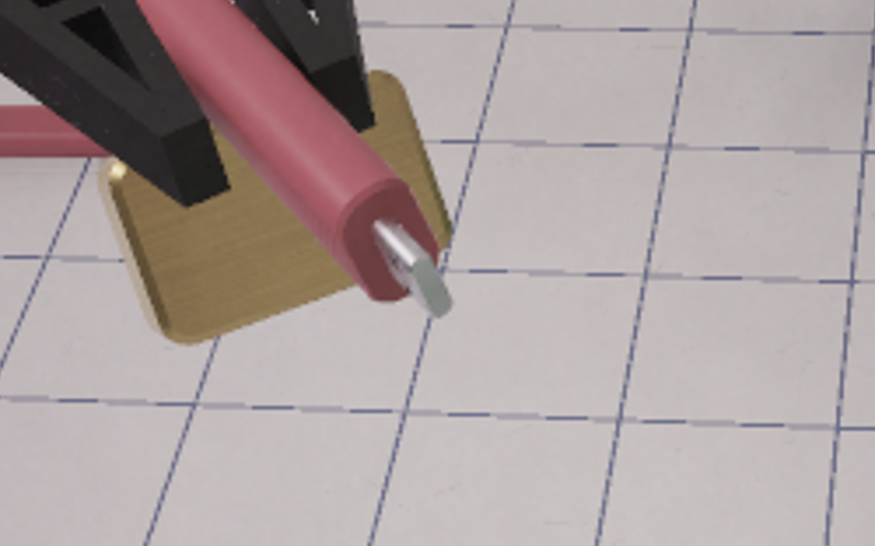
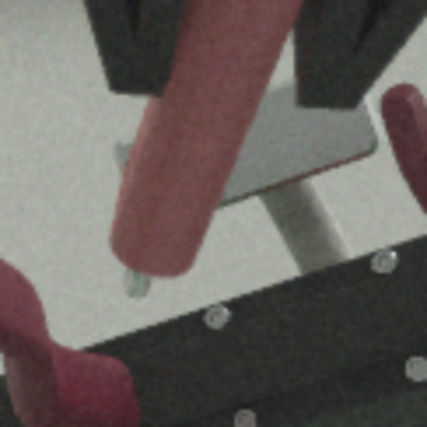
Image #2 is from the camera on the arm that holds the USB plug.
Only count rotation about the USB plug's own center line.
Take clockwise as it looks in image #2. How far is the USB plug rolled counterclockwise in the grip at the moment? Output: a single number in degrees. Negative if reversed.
-8
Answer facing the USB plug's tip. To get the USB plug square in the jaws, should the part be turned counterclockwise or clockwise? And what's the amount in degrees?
Clockwise, 8 deg
